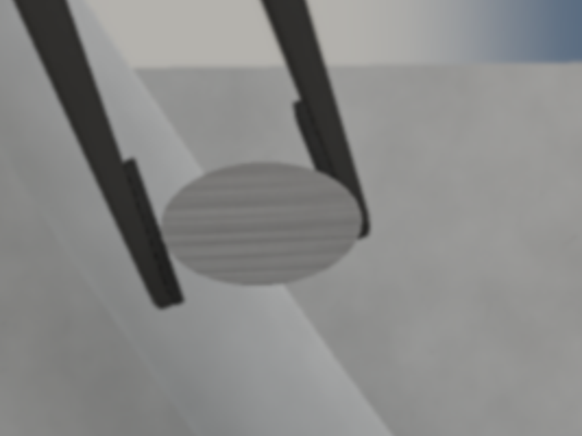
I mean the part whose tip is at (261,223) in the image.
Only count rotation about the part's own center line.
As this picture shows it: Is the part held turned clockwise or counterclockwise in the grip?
clockwise

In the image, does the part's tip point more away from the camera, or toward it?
toward

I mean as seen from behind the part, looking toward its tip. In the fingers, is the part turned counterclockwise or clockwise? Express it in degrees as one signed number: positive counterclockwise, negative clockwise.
17
